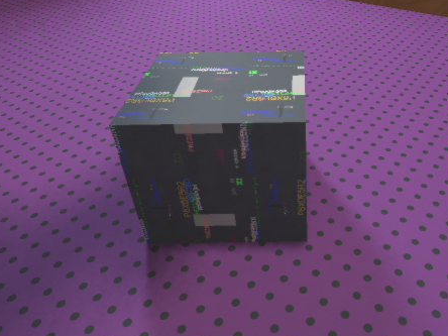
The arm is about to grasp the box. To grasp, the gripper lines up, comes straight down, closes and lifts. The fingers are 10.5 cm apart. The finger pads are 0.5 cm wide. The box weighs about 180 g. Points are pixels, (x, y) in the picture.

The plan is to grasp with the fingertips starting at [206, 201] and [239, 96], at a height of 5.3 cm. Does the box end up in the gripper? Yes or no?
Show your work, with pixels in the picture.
Way in: a finger hits the box at [238, 53].
Answer: No
